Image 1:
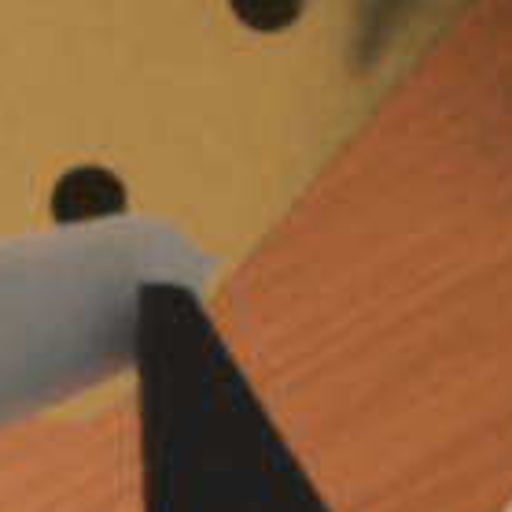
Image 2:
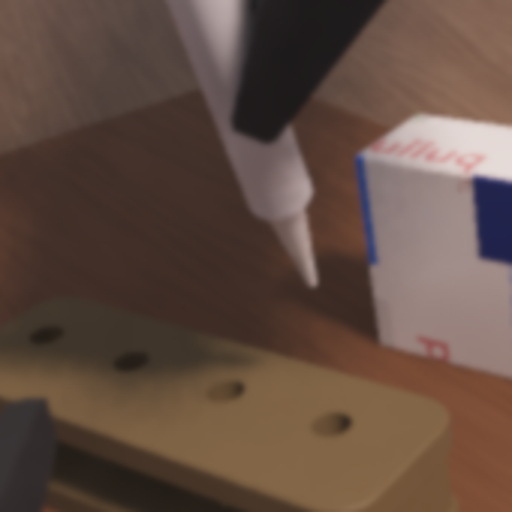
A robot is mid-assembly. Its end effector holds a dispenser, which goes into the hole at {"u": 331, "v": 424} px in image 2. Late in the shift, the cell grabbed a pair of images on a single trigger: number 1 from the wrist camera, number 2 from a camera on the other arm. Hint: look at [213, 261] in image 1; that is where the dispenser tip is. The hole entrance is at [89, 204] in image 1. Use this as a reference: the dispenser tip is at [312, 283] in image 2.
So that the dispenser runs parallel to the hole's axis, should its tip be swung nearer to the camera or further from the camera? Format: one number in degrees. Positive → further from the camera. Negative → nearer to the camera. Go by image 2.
-20
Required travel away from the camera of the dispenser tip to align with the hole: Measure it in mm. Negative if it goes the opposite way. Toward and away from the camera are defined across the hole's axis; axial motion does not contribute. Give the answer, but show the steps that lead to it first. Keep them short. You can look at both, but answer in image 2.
Tip at [312, 283], hole at [331, 424]
Gap along the axis ≈ 21.4 mm
Pushed straight in, it lands at [331, 395]
Its miss has a component of 28.5 px further from the camera
Scale that way ≈ 3.43 px/mm
Offset = 28.5 / 3.43 = 8.3 mm
So: -8.3
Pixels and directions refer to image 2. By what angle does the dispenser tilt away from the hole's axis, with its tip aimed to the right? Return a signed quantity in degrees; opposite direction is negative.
7
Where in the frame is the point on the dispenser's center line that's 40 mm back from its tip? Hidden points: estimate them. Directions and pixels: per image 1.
[23, 323]
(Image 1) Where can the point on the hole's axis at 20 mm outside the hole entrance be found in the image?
[97, 252]
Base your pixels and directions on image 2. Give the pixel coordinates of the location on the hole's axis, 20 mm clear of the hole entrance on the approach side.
[313, 318]
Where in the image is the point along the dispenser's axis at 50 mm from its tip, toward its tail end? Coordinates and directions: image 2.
[218, 27]
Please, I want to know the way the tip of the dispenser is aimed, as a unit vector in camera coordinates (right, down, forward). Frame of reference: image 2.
[0.17, 0.60, 0.78]
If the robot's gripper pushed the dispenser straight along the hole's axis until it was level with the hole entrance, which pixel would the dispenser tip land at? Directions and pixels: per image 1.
[189, 209]
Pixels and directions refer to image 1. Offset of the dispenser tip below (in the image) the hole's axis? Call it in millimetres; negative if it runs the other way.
0.4
